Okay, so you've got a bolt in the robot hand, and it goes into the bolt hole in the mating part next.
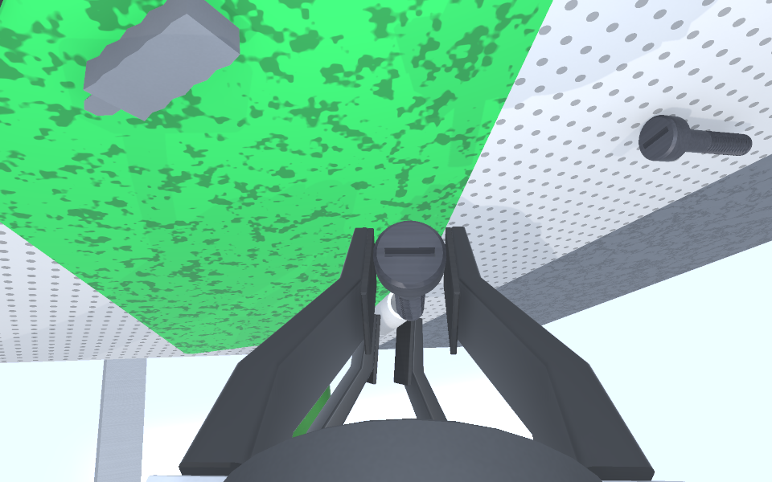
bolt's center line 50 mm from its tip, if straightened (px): [460, 270]

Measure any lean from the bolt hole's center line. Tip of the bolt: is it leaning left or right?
Right.
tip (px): [410, 307]

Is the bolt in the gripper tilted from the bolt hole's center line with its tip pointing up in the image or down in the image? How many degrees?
down, 1 degree
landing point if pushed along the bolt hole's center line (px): [394, 319]

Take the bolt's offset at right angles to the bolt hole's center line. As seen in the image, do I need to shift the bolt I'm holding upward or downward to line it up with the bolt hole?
upward

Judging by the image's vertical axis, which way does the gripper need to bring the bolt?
Up
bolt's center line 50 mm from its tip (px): [409, 266]
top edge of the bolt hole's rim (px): [402, 290]
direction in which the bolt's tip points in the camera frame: [0.04, 0.41, 0.91]
